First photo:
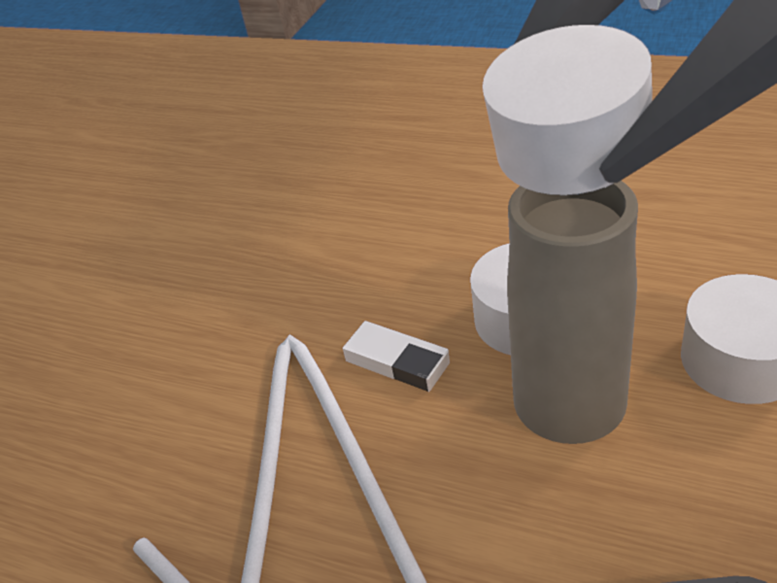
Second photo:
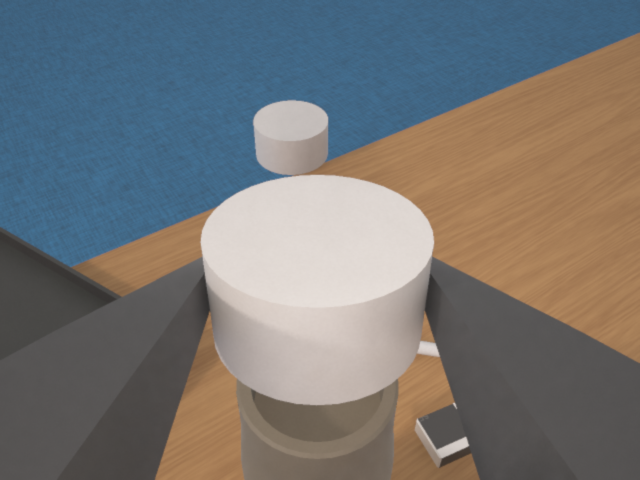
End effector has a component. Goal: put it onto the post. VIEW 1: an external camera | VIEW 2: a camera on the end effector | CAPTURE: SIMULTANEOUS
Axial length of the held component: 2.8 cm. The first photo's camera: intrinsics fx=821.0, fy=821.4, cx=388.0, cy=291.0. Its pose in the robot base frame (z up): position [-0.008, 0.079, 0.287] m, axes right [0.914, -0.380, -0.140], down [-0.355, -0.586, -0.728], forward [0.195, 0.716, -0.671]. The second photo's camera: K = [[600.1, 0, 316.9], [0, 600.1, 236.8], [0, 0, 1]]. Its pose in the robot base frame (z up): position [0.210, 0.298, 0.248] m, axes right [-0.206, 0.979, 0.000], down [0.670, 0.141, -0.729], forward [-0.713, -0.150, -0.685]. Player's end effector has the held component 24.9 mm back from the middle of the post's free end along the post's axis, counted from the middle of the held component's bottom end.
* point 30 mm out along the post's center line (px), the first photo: [572, 129]
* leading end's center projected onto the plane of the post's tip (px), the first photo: [572, 202]
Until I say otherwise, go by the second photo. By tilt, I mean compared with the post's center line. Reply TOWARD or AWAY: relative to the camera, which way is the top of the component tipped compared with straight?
AWAY
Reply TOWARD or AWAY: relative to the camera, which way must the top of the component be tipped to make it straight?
TOWARD
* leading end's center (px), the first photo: [573, 142]
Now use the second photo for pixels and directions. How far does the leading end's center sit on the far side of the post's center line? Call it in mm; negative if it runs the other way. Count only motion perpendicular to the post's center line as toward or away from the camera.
0
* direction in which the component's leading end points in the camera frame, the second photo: [0.00, 0.82, 0.57]
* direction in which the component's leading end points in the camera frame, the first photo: [0.26, 0.65, 0.71]
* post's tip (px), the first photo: [571, 203]
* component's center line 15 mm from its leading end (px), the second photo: [317, 275]
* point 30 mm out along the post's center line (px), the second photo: [317, 309]
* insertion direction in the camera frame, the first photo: [0.14, 0.73, 0.67]
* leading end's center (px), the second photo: [317, 323]
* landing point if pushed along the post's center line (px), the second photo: [317, 380]
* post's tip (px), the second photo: [317, 379]
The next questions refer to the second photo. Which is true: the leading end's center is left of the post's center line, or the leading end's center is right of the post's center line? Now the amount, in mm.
0 mm
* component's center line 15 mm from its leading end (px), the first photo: [568, 105]
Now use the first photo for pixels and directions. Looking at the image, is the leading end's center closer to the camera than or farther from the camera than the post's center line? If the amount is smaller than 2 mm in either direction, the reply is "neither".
neither
